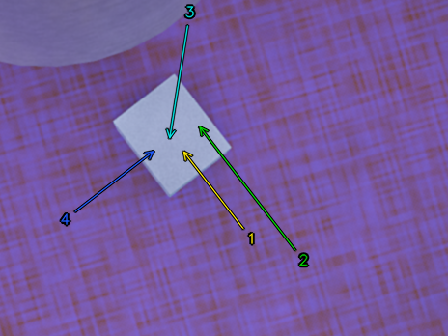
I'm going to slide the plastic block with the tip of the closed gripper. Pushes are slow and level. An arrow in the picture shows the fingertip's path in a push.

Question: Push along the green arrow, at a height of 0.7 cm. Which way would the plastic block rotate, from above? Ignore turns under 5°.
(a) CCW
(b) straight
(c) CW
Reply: a
